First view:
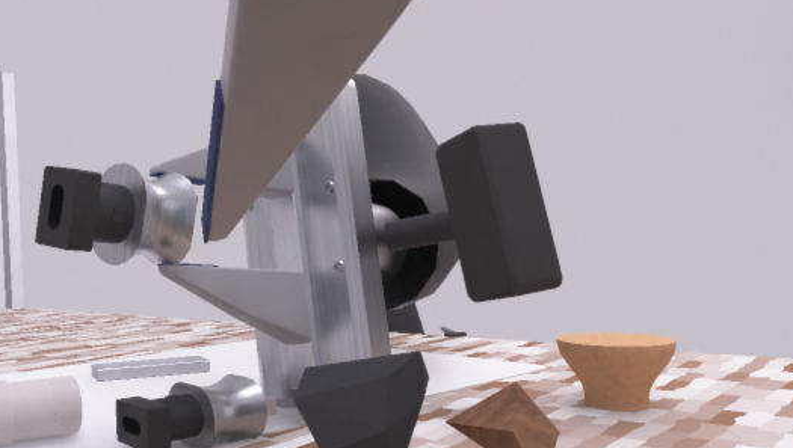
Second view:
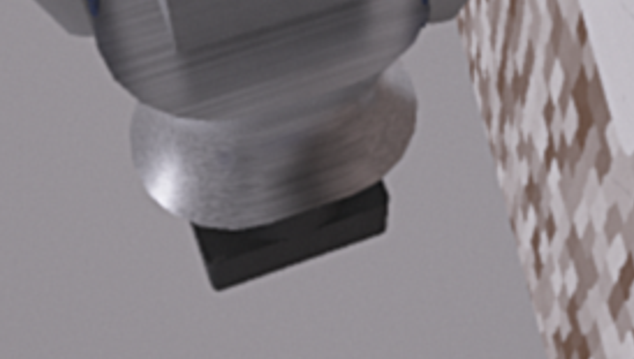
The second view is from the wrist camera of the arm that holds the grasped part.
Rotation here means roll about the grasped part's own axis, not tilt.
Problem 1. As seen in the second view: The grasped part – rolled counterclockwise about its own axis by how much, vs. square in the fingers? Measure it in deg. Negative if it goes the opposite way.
18
